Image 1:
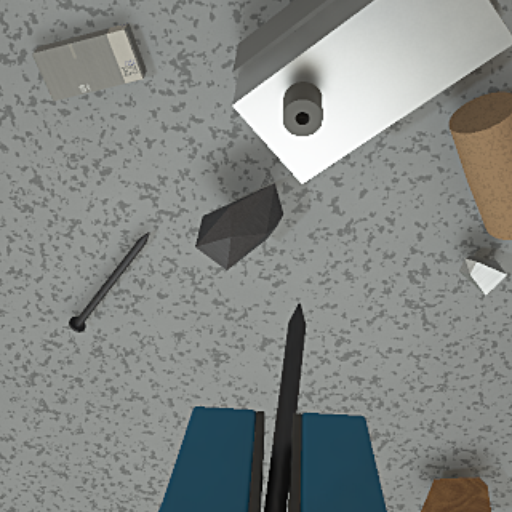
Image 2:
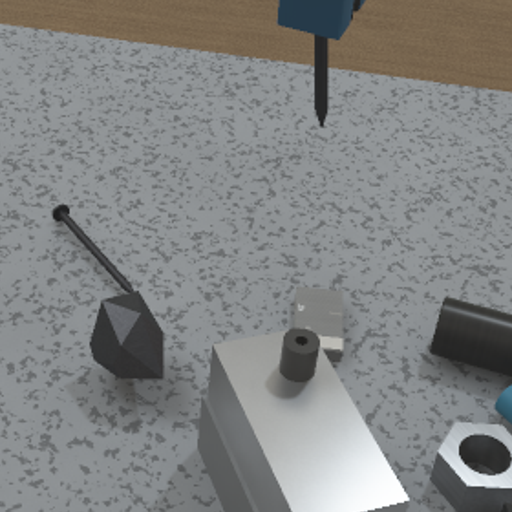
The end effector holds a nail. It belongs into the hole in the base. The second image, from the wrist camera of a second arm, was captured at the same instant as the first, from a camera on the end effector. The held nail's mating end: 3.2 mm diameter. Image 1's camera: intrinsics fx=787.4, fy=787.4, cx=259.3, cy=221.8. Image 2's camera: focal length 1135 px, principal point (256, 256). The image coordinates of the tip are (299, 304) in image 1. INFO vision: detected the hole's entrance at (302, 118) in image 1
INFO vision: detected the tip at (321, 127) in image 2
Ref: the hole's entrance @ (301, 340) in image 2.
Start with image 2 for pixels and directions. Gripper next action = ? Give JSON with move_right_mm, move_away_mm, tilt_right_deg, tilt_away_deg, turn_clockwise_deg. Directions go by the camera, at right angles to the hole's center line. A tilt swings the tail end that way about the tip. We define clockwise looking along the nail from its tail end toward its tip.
{"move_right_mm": 3.4, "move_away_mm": -0.4, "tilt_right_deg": 8, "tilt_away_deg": -6, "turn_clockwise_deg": 0}
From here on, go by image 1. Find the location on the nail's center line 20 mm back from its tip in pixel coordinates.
(288, 395)
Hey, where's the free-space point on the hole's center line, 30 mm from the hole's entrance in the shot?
(301, 177)
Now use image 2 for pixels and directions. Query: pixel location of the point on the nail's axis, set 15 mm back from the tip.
(321, 69)
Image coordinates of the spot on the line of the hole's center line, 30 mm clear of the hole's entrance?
(315, 257)
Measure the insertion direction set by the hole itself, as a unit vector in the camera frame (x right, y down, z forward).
[-0.09, 0.77, 0.63]
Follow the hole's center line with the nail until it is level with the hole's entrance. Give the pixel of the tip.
(289, 337)
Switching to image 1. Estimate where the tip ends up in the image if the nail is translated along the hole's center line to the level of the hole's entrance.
(303, 130)
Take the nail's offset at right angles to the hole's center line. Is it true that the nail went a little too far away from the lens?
Yes
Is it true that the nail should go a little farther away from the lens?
No
